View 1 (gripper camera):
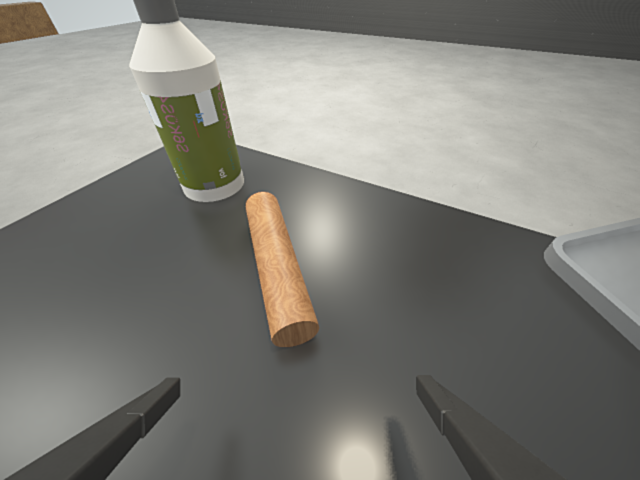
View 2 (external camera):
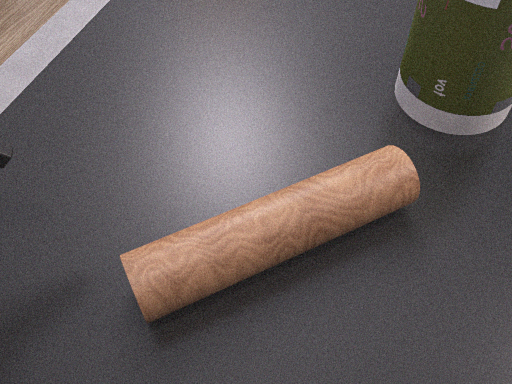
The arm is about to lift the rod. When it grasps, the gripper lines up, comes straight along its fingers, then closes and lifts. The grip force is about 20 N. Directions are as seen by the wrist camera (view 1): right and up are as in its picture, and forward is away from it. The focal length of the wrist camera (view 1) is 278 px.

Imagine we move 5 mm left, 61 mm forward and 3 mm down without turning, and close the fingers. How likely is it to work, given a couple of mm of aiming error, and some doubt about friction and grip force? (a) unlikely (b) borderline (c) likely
a
